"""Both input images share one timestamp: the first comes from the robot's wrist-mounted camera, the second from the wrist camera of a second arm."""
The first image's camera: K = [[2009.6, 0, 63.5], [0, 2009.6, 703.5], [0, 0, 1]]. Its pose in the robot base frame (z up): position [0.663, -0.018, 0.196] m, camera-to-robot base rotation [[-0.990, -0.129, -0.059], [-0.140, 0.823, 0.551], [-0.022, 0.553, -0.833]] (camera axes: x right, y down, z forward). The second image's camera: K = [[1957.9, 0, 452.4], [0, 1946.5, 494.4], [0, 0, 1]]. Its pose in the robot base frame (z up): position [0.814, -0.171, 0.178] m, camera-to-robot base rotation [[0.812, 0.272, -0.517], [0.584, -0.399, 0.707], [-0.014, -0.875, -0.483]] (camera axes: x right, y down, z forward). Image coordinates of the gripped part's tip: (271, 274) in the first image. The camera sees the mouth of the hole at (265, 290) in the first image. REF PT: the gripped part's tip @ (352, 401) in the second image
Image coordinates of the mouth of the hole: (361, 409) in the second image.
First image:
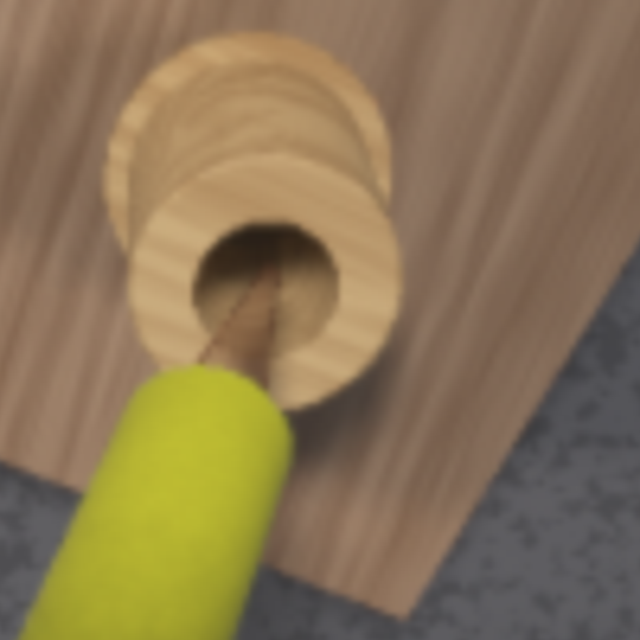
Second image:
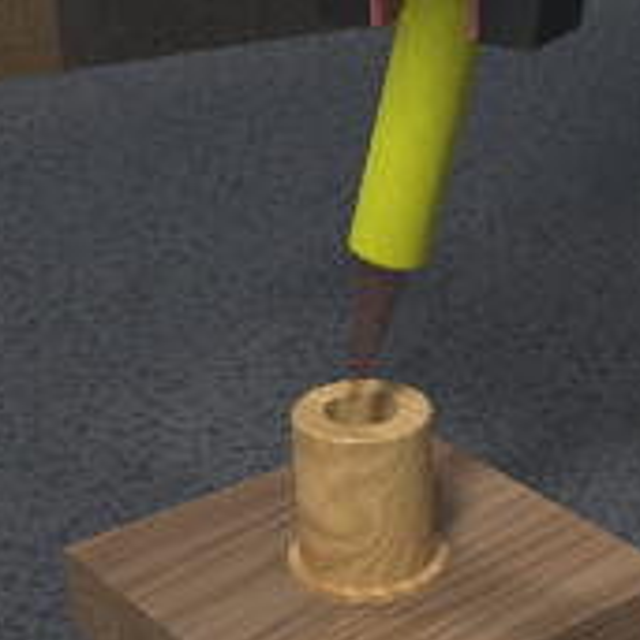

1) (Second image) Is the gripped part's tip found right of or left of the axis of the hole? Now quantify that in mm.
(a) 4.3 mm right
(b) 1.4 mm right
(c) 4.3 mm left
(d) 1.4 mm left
d

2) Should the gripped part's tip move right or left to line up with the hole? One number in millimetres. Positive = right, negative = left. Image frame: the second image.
1.4

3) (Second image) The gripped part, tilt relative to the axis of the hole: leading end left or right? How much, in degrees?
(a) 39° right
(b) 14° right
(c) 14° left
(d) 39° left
c

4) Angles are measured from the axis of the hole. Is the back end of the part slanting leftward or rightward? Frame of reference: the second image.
It slants rightward.

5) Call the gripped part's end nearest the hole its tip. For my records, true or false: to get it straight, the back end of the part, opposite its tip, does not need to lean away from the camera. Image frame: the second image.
False

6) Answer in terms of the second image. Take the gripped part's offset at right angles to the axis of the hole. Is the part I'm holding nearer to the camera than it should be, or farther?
It's nearer than it should be.

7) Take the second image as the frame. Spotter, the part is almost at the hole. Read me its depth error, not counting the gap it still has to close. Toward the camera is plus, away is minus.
+1.8 mm
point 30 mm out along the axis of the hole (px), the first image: (292, 460)
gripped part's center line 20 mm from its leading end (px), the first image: (222, 399)
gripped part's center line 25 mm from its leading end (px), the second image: (387, 257)
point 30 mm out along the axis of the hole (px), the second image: (354, 228)
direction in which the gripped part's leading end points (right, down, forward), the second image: [-0.23, 0.84, 0.50]
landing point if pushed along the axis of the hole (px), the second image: (353, 414)
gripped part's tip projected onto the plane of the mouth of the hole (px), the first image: (269, 263)

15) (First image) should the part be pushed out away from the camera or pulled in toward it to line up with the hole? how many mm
pushed out away from the camera, 2.2 mm
